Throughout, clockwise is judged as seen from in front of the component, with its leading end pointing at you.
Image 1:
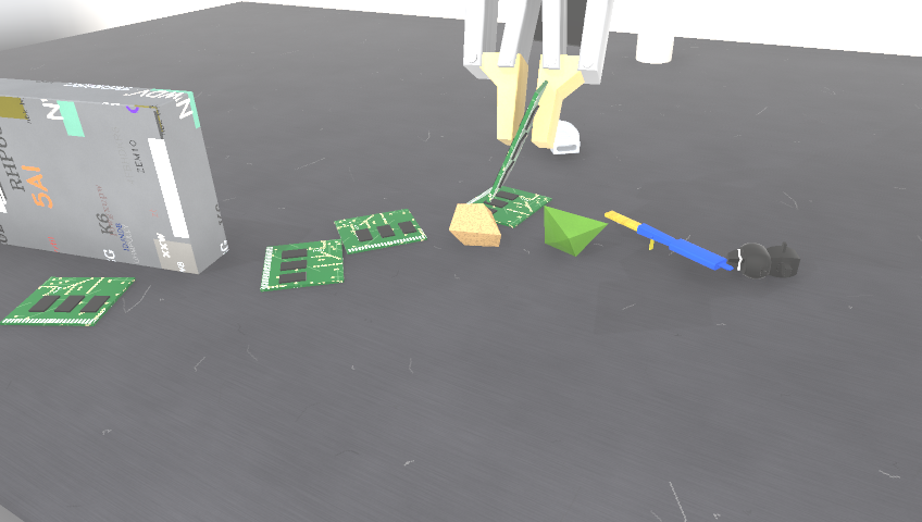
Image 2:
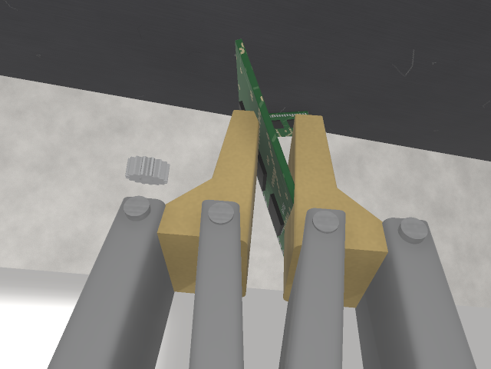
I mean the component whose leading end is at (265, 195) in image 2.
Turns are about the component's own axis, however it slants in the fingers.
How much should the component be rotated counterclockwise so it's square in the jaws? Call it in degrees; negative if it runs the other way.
22

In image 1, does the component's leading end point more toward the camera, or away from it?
Toward

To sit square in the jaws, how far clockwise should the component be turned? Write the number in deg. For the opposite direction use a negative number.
-22
